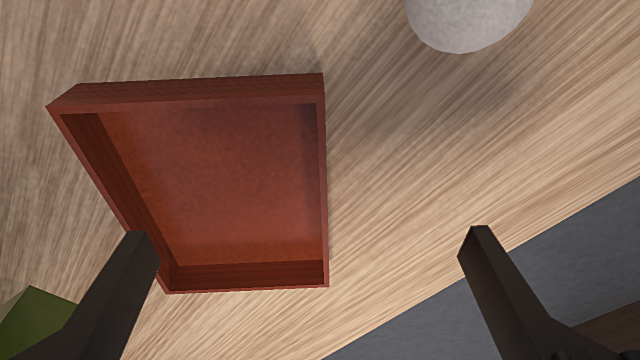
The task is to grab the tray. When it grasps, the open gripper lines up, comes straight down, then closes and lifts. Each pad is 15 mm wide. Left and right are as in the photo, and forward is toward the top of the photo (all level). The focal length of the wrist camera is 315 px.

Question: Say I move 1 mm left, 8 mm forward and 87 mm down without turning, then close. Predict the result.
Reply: A finger hits the tray on the way in.
